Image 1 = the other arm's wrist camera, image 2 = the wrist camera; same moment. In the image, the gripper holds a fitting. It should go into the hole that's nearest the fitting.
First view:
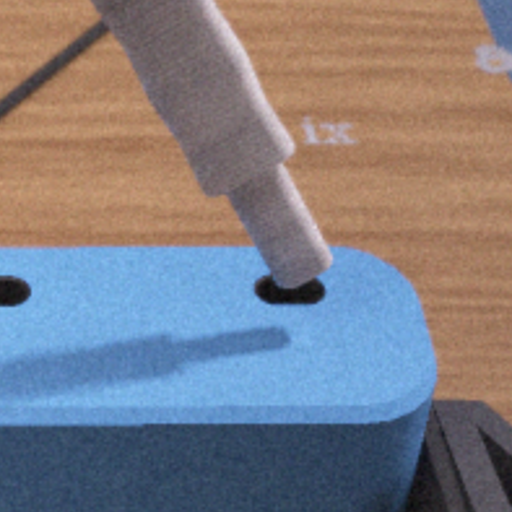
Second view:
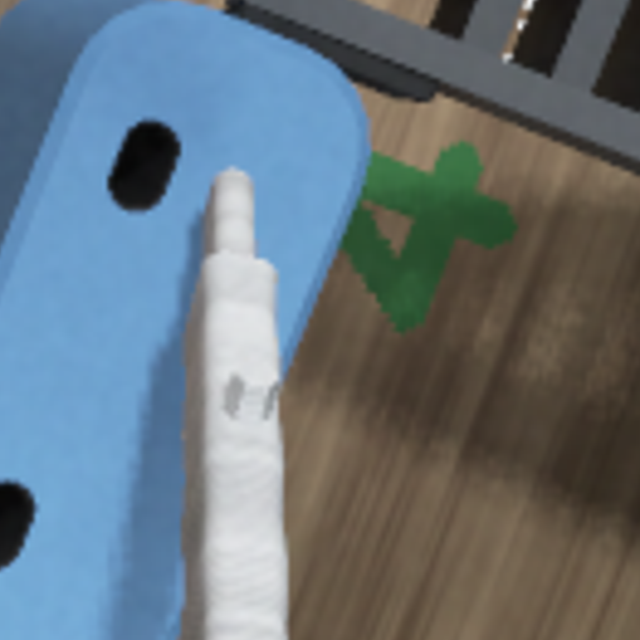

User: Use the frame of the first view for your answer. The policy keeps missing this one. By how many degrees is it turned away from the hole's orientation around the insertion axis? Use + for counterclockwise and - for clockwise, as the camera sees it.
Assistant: 13°
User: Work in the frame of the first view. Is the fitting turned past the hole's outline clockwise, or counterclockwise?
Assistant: counterclockwise
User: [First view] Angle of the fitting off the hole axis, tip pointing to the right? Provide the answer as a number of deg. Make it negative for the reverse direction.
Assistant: 27
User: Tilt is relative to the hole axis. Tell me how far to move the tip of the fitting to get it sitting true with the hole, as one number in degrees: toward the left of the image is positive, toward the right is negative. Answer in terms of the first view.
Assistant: 27°
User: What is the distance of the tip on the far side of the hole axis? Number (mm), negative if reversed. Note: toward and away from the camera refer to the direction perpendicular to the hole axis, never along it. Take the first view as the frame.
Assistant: -4.5
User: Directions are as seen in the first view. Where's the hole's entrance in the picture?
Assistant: (289, 289)
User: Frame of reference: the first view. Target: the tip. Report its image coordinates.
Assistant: (304, 270)
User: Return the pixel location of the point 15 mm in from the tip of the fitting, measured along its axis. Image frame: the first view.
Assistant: (233, 142)
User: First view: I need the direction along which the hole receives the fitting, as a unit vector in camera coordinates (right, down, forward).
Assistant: [0.02, 0.76, 0.65]
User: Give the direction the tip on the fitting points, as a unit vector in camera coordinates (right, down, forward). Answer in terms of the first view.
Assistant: [0.48, 0.68, 0.56]
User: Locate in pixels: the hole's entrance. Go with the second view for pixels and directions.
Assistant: (144, 166)
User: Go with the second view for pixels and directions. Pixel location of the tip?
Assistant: (228, 201)
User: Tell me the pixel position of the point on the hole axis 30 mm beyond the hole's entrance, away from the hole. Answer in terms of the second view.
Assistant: (243, 211)
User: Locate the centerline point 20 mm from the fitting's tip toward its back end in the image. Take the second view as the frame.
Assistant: (230, 375)
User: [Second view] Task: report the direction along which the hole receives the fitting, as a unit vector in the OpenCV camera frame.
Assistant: [-0.17, -0.14, 0.98]
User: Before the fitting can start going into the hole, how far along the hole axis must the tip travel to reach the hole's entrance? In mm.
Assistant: 6.5 mm
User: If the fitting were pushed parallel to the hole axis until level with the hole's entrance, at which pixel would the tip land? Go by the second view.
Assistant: (207, 192)
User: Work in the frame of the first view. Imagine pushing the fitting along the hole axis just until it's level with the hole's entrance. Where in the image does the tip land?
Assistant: (296, 327)
